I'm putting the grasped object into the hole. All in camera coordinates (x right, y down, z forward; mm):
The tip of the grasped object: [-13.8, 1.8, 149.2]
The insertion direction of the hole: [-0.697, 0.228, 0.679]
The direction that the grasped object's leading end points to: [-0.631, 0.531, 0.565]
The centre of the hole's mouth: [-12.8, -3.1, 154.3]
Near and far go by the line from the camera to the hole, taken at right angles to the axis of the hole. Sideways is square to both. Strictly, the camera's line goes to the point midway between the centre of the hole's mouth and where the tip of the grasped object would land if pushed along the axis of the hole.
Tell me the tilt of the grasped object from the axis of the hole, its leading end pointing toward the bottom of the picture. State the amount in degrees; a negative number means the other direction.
+17.7

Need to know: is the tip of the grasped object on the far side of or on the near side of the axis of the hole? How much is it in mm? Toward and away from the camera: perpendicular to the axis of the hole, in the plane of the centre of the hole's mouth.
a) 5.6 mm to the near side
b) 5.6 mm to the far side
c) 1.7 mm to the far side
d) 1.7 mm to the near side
a

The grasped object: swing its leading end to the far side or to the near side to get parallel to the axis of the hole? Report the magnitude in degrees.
Far side, 7.2°

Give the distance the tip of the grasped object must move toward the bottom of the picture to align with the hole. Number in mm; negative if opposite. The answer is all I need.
-4.0
